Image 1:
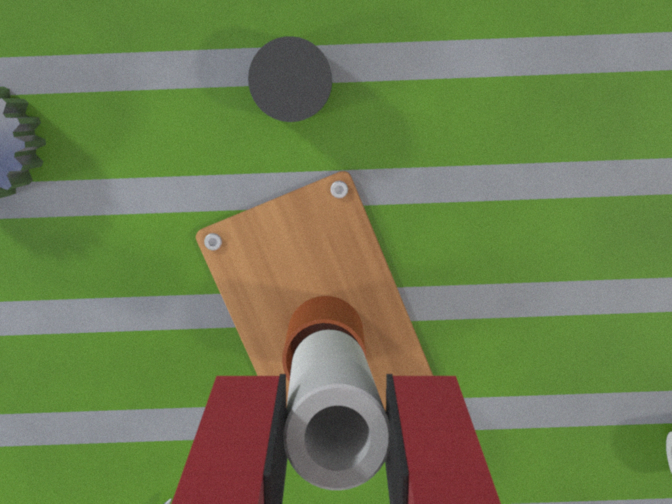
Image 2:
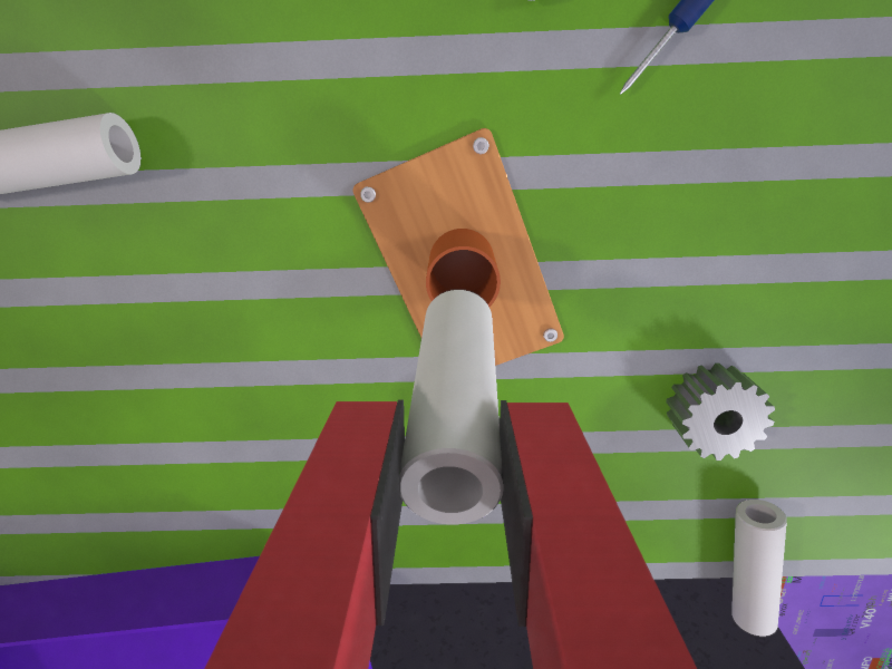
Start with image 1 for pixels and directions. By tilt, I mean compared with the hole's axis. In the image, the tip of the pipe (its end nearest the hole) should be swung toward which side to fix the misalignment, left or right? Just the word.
right
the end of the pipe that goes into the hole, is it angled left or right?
left
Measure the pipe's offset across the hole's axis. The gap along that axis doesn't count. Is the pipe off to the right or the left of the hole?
It's off to the right.
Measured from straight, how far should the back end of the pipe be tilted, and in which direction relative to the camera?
7°, away from the camera
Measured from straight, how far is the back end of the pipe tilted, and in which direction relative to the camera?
7°, toward the camera
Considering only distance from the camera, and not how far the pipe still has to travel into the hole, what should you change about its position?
Move it farther from the camera
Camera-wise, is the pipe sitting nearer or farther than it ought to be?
nearer
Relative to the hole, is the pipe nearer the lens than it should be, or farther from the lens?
Nearer
